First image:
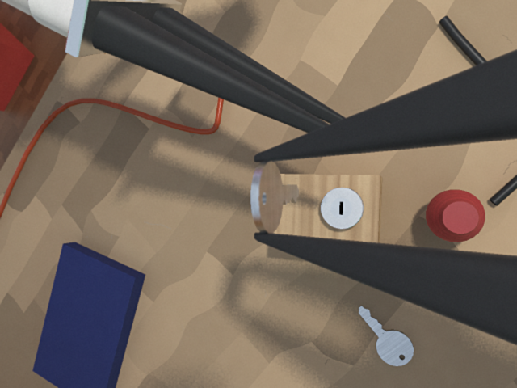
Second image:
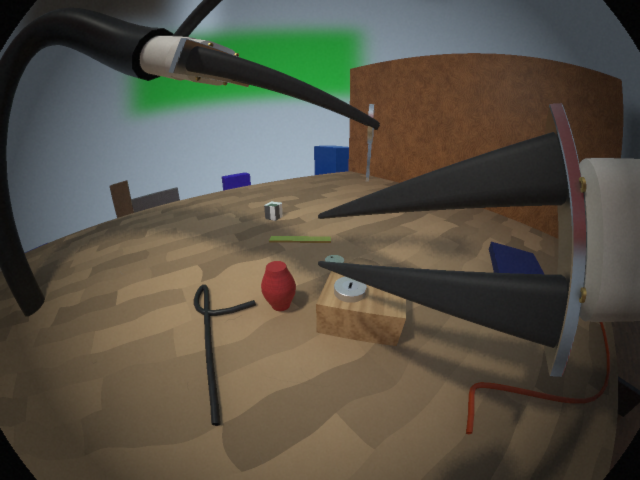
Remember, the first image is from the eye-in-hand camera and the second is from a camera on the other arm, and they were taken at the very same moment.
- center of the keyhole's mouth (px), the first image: (341, 208)
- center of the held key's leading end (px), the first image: (297, 193)
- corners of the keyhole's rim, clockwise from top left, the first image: (339, 201), (343, 201), (343, 214), (339, 214)
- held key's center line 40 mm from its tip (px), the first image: (265, 197)
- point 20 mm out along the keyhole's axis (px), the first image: (336, 209)
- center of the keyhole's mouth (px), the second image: (350, 285)
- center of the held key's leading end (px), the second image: (367, 181)
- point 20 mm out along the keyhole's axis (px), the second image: (352, 265)
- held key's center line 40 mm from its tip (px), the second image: (371, 119)
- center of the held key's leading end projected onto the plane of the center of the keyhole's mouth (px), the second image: (357, 293)
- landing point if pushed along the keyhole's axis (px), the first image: (330, 194)

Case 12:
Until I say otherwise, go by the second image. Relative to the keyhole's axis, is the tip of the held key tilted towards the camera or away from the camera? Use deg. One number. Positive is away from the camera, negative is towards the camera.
-2.6

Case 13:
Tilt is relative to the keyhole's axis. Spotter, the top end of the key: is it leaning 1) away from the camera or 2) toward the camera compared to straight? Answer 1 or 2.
1

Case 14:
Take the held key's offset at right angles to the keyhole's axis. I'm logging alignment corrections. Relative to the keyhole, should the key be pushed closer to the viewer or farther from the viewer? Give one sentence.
It should be pushed farther from the viewer.

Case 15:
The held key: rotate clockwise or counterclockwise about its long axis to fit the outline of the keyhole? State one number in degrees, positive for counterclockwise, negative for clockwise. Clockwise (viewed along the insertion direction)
-2.0

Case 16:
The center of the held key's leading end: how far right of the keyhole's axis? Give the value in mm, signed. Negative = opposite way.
+6.3

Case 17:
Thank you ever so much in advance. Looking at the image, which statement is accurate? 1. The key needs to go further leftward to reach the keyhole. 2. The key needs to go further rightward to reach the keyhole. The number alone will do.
1

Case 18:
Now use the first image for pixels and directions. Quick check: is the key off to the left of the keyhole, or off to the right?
It's off to the left.

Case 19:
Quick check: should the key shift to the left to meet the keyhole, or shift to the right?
It should shift to the right.
